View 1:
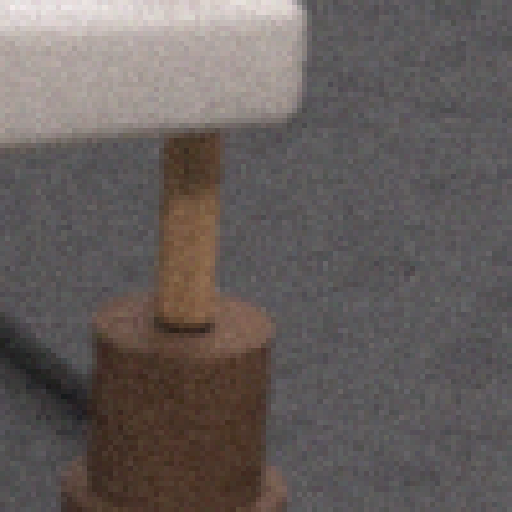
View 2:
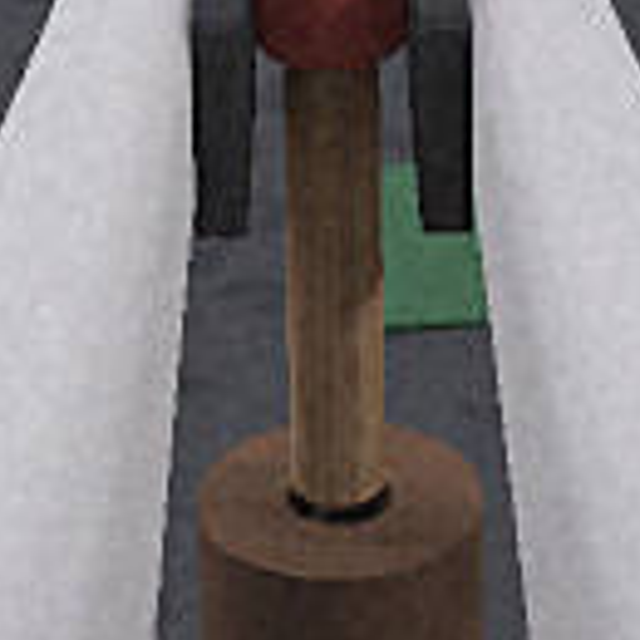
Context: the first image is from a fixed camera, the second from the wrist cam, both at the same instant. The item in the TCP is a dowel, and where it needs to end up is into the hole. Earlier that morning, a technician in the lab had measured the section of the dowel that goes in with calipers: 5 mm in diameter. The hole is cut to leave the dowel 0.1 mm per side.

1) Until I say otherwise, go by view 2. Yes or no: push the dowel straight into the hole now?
Yes. It's lined up and straight, so guide it straight in.
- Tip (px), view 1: (182, 321)
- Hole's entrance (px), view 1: (183, 323)
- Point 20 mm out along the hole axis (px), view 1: (196, 99)
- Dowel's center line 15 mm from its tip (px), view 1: (192, 154)
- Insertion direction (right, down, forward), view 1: [-0.04, 0.92, 0.38]
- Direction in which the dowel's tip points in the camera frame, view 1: [-0.04, 0.92, 0.38]
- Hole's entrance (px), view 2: (339, 495)
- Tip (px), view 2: (339, 493)
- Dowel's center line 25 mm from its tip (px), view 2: (331, 45)
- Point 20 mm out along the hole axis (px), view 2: (333, 139)
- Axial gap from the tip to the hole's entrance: 0 mm
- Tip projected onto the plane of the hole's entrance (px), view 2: (339, 496)
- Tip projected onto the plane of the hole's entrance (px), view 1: (182, 323)
